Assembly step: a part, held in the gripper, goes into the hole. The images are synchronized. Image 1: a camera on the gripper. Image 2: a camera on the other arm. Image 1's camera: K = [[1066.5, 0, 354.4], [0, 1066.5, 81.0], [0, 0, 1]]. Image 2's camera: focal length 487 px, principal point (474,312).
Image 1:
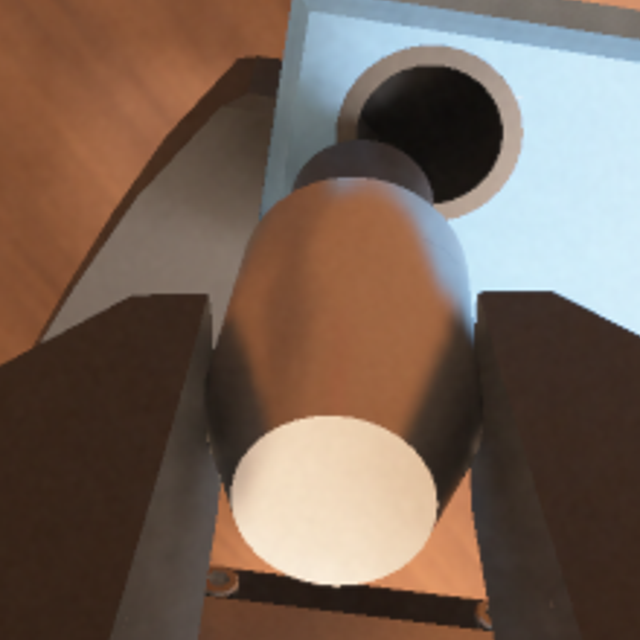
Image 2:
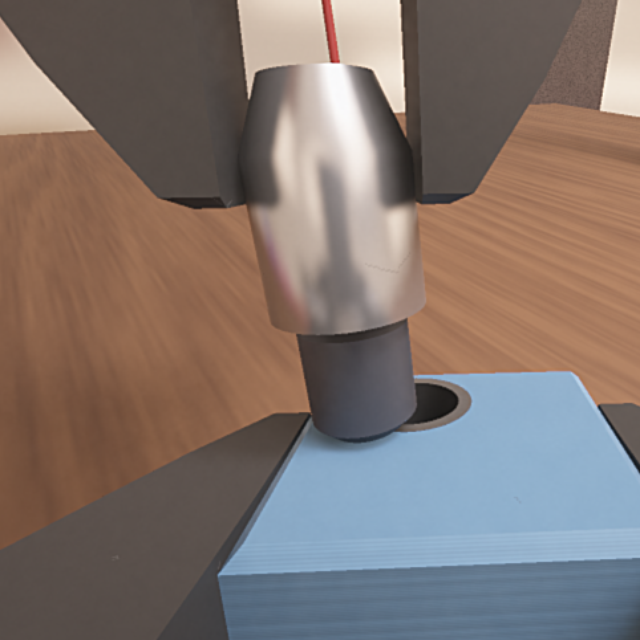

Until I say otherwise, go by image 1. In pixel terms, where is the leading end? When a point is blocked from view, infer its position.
(362,197)
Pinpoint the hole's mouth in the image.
(429,135)
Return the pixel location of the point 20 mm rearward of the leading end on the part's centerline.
(350,327)
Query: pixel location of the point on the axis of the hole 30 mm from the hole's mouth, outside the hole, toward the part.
(473,314)
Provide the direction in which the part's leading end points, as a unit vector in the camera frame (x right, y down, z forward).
[0.05, -0.32, 0.95]
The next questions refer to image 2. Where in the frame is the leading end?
(367,422)
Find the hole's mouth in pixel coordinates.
(411,402)
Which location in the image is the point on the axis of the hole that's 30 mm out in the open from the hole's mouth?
(400,154)
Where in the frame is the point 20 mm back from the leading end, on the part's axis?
(342,251)
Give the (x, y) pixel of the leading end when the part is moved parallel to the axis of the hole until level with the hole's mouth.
(367,426)
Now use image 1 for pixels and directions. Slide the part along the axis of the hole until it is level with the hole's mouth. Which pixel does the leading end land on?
(362,195)
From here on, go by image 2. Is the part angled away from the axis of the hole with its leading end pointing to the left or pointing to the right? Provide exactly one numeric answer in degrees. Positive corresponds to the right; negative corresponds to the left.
+3
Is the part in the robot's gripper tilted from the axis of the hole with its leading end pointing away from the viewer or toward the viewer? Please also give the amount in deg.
3° away
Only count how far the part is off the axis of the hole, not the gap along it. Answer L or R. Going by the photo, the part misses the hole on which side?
L
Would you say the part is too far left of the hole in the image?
Yes
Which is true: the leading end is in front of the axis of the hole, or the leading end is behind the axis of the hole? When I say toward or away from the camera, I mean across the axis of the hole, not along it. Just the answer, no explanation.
In front
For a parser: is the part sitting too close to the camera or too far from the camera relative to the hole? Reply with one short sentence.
It is too close to the camera.
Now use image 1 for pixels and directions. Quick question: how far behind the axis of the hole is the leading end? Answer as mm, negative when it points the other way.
+4.3
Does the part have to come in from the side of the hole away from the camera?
Yes
